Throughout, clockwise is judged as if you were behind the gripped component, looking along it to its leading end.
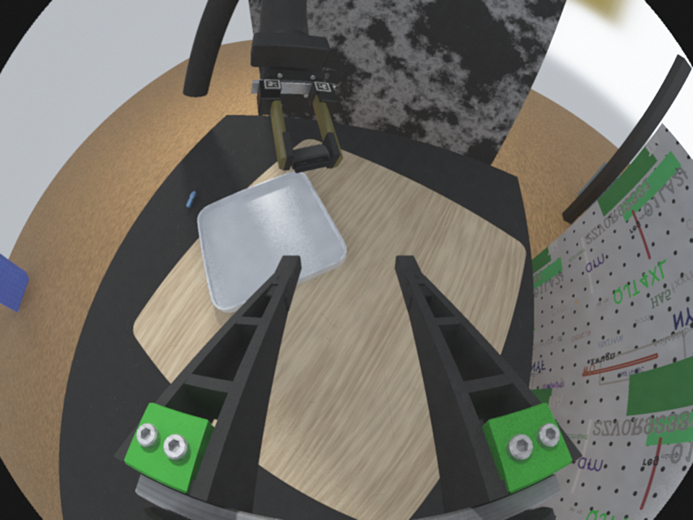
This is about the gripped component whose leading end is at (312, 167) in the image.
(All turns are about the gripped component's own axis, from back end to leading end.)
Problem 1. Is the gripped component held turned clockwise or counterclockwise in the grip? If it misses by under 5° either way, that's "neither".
clockwise
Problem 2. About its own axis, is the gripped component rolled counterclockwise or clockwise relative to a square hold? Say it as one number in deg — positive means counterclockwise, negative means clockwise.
-16
